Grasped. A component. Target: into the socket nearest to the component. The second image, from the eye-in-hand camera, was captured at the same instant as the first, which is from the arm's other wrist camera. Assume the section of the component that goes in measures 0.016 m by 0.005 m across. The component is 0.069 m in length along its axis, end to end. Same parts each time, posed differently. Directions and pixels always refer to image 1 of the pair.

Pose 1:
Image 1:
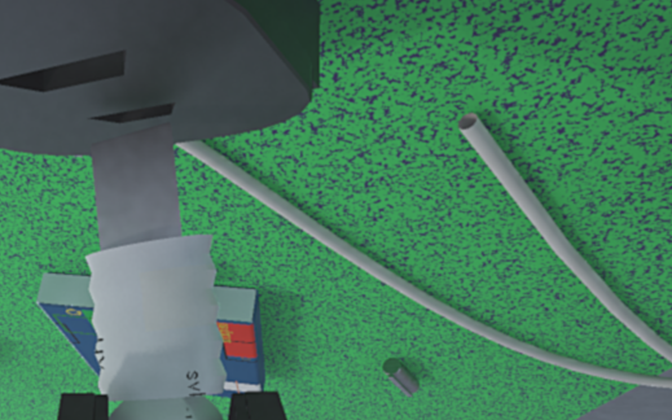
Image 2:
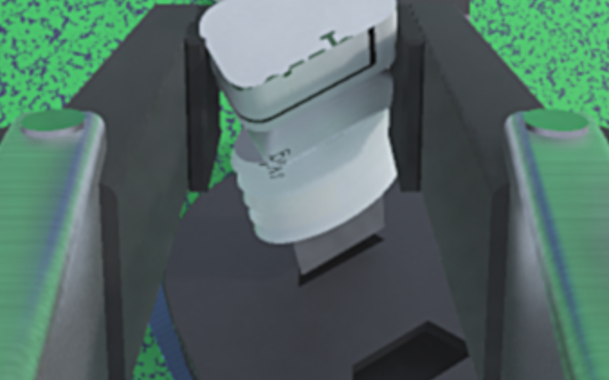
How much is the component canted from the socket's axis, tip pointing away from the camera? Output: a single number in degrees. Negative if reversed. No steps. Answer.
3
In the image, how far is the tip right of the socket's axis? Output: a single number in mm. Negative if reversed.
0
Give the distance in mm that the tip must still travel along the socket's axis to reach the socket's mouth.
4 mm

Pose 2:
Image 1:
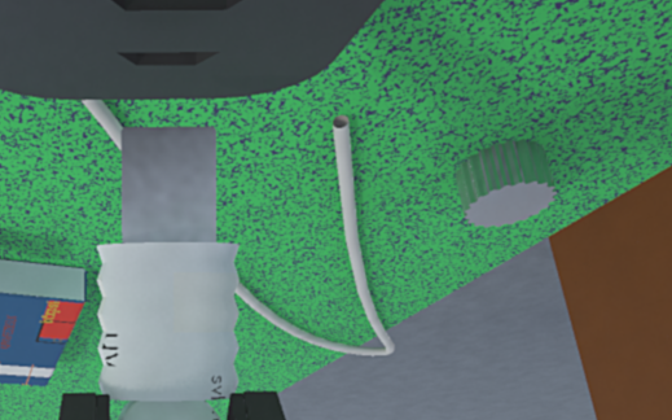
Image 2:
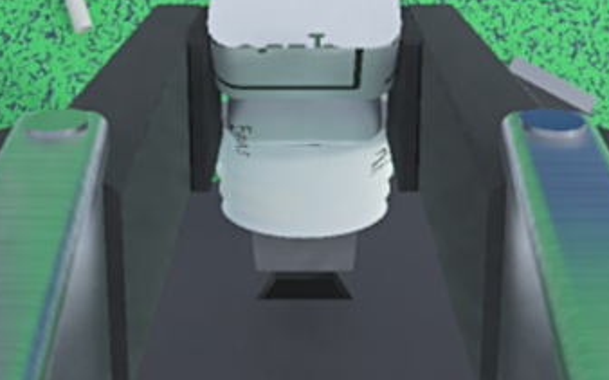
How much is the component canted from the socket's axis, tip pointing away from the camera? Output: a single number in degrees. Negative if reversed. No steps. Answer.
0
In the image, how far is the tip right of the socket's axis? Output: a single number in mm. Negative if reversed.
0
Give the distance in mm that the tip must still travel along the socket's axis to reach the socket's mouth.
12 mm

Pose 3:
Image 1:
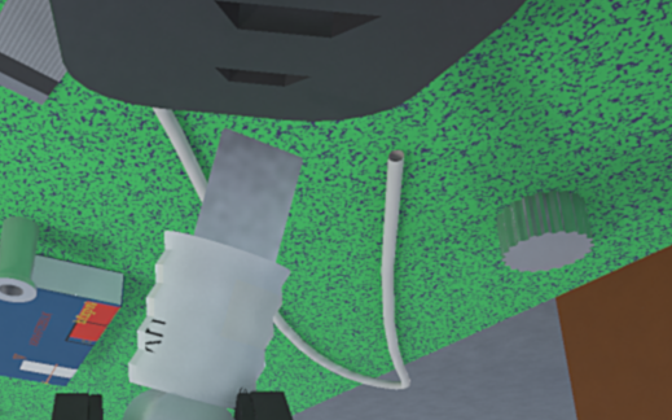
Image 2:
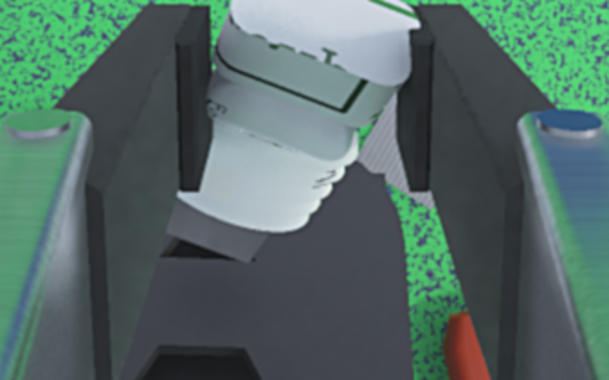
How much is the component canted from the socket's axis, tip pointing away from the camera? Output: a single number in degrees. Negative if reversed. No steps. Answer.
4
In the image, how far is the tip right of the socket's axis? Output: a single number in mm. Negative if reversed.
1
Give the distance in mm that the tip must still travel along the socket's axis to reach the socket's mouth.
13 mm

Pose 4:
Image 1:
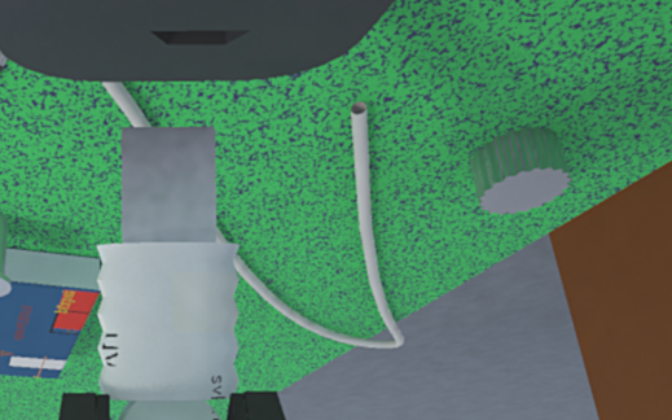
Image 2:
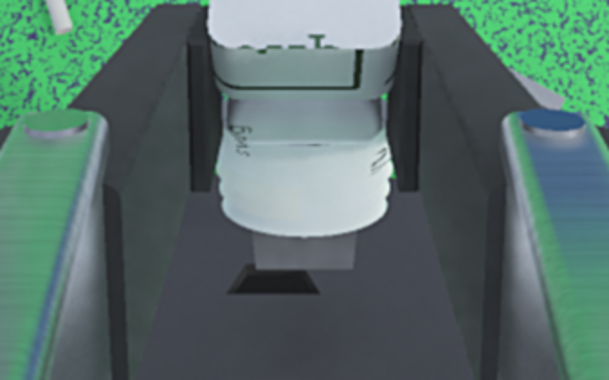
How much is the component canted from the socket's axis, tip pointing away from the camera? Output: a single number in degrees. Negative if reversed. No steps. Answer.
0
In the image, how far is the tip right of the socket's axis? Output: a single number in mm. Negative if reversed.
-5
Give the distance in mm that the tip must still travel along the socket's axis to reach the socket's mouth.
17 mm
